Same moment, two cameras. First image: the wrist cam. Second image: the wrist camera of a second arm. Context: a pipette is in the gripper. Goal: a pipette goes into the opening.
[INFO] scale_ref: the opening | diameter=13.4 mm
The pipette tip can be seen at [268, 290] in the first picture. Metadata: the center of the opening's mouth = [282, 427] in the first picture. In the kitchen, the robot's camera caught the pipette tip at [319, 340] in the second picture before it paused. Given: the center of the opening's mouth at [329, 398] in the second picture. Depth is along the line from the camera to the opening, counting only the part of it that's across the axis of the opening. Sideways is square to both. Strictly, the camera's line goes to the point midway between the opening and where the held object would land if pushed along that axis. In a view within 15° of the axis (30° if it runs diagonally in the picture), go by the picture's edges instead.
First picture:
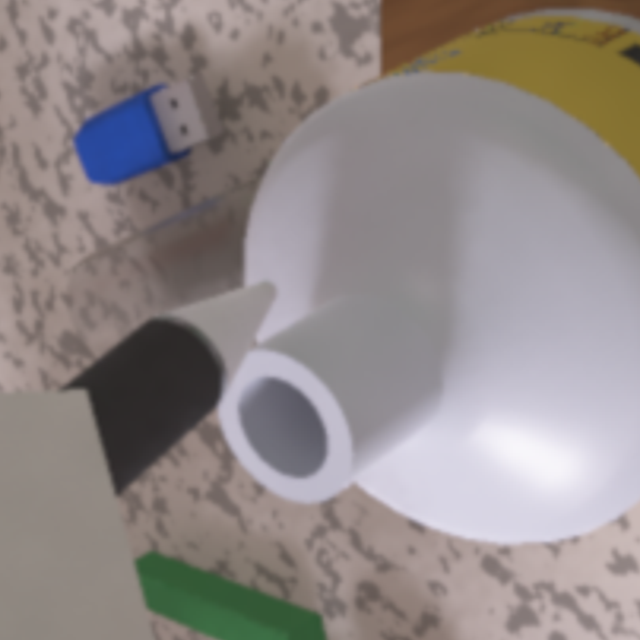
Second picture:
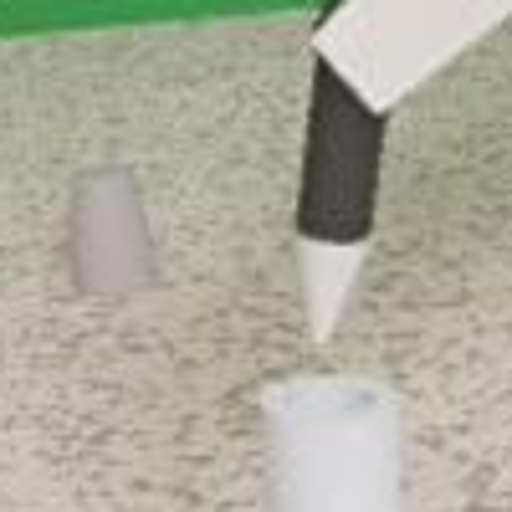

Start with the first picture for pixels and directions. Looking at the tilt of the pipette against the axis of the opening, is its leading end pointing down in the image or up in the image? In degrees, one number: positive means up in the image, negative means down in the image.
7
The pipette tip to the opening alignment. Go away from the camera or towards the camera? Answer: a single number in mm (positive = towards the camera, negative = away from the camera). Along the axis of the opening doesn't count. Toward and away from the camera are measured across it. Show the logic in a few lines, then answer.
The first picture: leading end at [268, 290], opening at [282, 427]
The second picture: leading end at [319, 340], opening at [329, 398]
Let g be the gap along the axis, d the offset away from the first picture's camera, and s the offset downward in the first picture
s ≈ -14.2 mm
In the first picture it looks -7.4 mm out along the axis: 0.75 g + 0.67 d + 0.04 s = -7.4
In the second picture it looks 8.8 mm out along the axis: 0.94 g - 0.24 d - 0.22 s = 8.8
Solving: g = 2.7 mm, d = -13.2 mm
So: -13.2
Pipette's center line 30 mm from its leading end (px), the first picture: [106, 427]
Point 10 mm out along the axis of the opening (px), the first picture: [227, 463]
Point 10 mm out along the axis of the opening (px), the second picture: [328, 331]
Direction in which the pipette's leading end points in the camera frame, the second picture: [-0.15, 0.94, 0.29]
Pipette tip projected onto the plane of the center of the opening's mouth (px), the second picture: [319, 356]
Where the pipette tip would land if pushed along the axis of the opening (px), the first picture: [283, 282]
